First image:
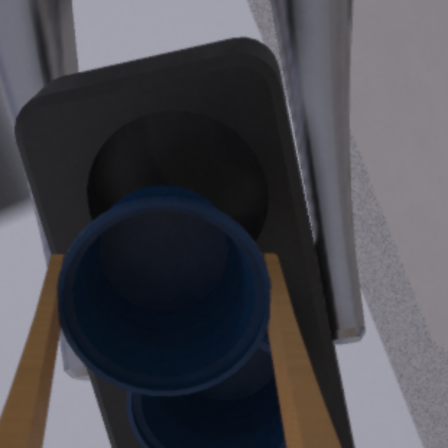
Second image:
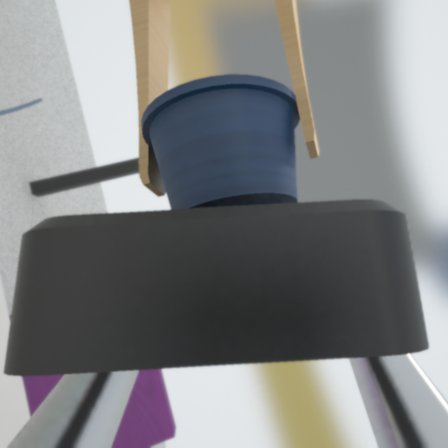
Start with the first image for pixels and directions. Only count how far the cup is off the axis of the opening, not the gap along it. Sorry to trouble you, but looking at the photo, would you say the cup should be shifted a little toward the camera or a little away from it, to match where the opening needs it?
toward
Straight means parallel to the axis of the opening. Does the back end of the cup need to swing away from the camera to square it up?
Yes
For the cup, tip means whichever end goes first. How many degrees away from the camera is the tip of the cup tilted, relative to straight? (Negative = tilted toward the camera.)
4°
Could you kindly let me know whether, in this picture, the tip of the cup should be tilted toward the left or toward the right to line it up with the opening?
The tip should be tilted toward the right.
